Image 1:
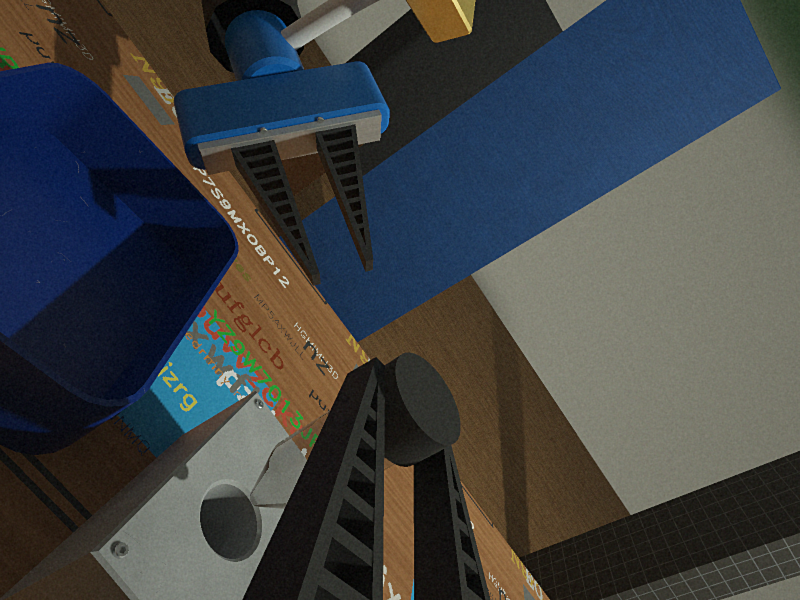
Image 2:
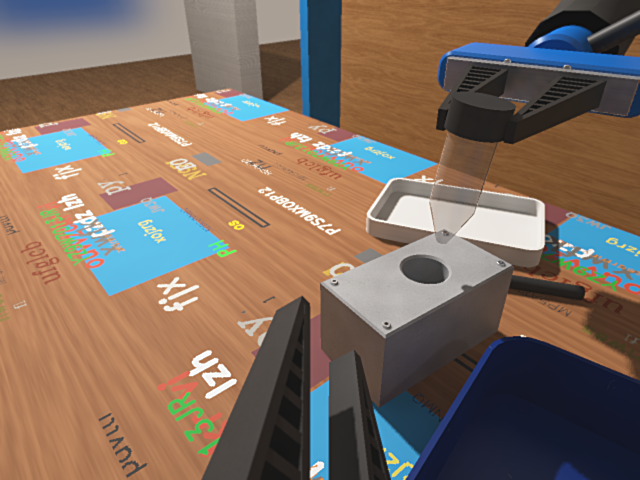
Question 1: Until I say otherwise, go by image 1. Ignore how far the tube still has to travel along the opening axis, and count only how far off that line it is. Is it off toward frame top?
Yes

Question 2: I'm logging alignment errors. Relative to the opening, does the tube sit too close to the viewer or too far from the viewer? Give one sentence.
It sits too close to the viewer.

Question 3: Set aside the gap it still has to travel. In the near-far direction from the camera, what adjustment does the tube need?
Move it farther from the camera.

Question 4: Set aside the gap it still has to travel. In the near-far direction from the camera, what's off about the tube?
It's too near the camera.

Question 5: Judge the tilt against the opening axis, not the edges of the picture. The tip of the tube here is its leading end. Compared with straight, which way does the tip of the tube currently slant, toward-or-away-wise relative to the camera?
Away from the camera
